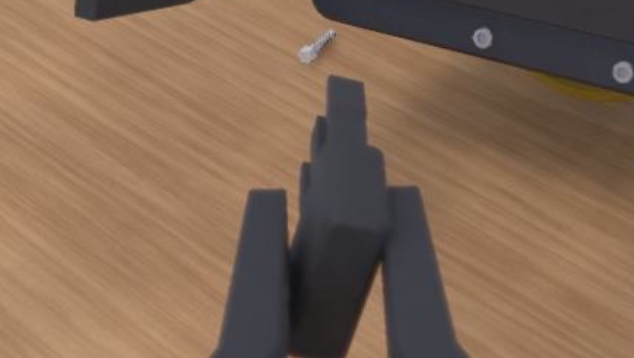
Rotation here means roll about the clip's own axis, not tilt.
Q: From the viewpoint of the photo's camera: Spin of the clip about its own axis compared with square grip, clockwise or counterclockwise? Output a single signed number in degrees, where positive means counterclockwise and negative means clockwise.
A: -16
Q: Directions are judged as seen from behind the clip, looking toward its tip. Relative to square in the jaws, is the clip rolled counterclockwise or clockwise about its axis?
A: Clockwise
